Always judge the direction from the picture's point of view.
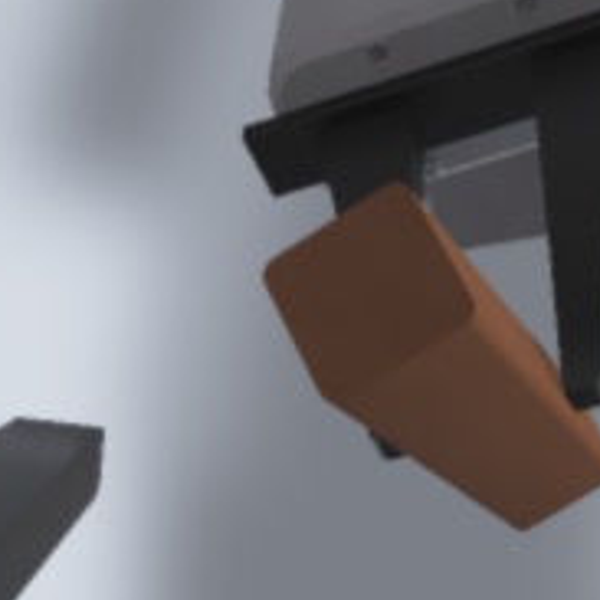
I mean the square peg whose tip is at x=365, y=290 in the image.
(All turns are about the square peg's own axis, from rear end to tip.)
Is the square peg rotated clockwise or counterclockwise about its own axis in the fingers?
Counterclockwise
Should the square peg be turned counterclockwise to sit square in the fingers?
No
